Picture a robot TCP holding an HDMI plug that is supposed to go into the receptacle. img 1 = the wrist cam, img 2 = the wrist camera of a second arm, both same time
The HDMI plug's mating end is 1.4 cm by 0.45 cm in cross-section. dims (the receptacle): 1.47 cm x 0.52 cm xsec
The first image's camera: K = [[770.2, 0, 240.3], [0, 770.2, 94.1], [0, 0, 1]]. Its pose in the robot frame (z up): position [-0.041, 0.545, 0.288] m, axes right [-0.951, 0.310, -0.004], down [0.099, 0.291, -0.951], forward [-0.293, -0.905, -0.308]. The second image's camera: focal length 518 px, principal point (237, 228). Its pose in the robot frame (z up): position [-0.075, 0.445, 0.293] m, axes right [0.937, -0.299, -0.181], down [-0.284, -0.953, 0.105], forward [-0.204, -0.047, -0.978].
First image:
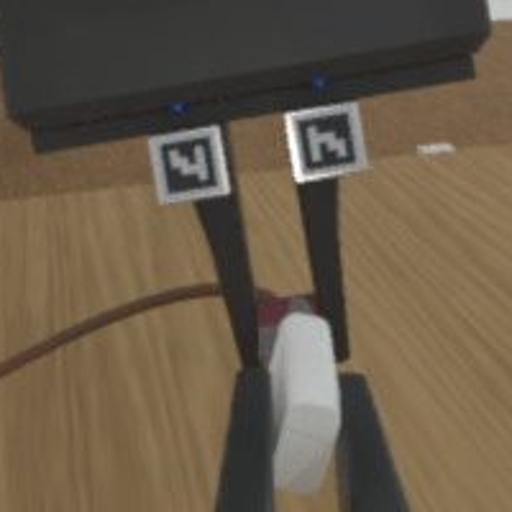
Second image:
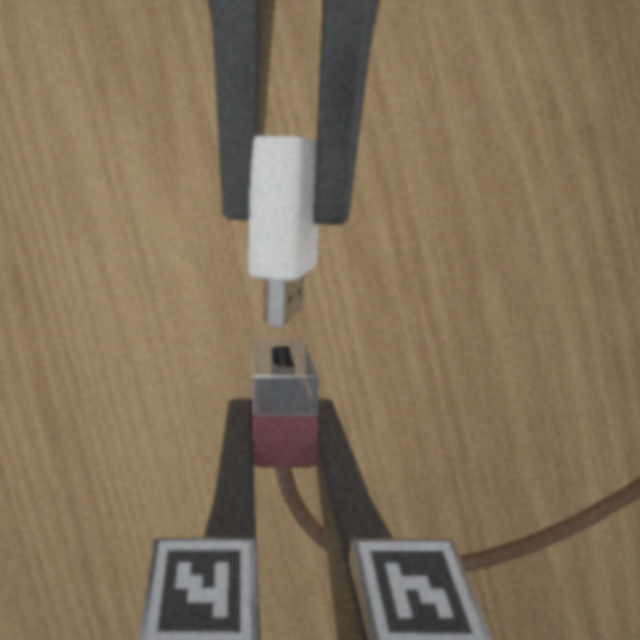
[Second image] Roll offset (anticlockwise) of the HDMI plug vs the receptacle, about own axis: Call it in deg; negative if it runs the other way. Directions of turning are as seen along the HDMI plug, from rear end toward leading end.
-22
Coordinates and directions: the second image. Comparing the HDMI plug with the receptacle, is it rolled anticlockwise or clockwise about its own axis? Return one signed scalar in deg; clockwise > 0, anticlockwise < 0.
+22
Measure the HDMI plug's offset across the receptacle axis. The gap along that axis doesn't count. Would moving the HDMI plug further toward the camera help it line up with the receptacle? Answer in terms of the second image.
No
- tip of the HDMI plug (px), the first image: (295, 327)
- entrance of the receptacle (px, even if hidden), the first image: (299, 392)
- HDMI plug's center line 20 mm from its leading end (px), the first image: (300, 393)
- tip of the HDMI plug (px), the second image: (282, 316)
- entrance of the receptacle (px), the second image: (282, 355)
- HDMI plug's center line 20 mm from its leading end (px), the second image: (286, 212)
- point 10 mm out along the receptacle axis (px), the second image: (282, 318)
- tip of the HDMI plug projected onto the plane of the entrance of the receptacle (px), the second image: (281, 415)
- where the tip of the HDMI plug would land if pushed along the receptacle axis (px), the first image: (289, 276)
